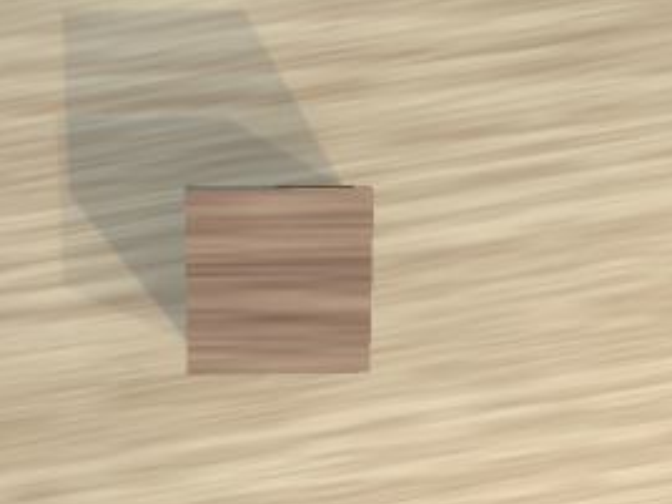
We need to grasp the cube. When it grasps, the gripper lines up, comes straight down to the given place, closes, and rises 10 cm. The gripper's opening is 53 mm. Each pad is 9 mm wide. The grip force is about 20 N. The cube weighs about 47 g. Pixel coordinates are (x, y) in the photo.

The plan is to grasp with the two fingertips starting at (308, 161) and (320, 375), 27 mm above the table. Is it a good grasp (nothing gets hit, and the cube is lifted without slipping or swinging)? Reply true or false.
true
